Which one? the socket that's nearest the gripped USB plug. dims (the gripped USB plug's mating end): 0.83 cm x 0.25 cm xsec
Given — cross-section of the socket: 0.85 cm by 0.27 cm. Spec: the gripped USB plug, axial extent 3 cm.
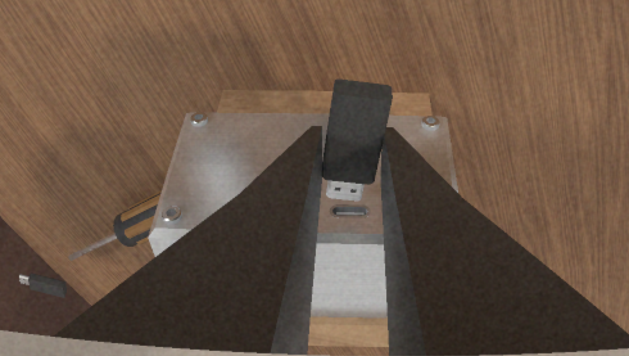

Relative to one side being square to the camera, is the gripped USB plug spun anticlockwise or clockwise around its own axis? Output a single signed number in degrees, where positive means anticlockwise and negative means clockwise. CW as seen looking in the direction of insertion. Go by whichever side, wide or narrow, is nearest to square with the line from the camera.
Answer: 6
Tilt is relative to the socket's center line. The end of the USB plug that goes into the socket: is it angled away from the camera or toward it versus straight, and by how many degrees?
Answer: Toward the camera, 3°
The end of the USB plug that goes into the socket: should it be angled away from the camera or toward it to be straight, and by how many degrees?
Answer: Away from the camera, 3°
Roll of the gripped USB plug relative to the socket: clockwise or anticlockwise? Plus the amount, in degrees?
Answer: 0 degrees
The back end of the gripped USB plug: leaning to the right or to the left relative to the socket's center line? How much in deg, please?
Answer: Right, 7 degrees
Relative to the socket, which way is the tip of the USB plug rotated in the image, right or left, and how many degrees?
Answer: Left, 7 degrees
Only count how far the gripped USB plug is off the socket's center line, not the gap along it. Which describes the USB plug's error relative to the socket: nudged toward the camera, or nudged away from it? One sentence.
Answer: It's nudged toward the camera.
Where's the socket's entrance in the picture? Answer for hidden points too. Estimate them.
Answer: [350, 211]
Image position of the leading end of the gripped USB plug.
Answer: [343, 196]
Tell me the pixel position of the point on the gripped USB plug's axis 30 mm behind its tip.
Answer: [363, 90]
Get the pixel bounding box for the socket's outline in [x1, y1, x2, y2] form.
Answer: [332, 206, 367, 215]
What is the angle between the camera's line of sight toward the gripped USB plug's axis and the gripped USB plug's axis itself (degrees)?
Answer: 46 degrees
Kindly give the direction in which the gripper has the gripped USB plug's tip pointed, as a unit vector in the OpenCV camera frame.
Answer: [-0.15, 0.73, 0.67]
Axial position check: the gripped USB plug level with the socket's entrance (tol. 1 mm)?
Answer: No
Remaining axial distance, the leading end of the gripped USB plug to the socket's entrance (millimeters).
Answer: 7 mm
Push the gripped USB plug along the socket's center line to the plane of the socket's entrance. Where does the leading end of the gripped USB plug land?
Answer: [343, 215]
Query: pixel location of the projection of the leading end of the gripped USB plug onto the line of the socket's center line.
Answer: [350, 192]
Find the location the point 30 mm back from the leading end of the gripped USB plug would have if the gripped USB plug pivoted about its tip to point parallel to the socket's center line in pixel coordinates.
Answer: [344, 94]
